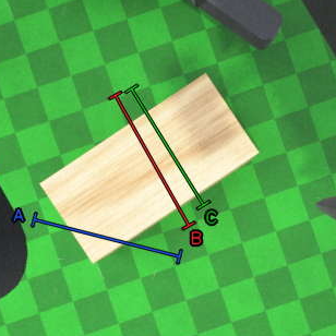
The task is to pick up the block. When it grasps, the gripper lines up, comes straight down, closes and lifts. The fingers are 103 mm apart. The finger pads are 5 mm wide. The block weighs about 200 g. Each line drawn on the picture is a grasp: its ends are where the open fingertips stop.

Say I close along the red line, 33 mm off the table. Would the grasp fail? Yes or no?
No
